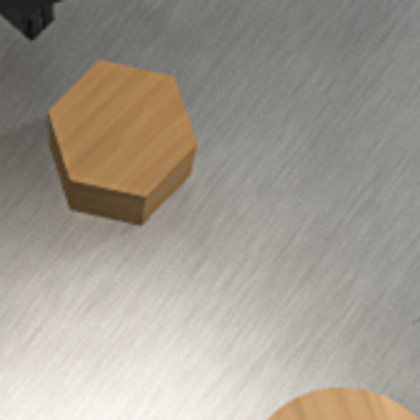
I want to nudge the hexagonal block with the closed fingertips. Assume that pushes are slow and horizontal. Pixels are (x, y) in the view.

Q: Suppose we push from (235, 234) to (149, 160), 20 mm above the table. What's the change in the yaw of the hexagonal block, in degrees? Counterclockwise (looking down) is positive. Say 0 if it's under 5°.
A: 0
